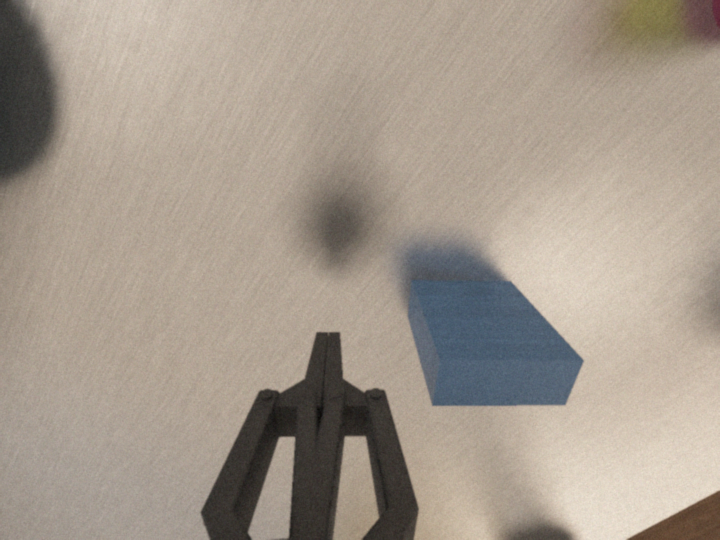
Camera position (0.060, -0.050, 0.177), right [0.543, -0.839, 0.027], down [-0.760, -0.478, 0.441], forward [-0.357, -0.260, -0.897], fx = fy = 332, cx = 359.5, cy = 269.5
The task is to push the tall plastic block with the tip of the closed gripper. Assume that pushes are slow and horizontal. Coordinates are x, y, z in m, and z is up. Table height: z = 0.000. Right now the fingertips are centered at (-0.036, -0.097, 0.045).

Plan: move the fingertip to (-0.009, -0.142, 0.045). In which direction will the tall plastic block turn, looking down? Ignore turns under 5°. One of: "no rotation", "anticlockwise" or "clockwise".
no rotation

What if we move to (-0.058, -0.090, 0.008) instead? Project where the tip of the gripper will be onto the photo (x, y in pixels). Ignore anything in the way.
(303, 325)

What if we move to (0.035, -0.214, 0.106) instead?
(713, 460)

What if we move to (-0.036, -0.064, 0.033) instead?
(272, 301)
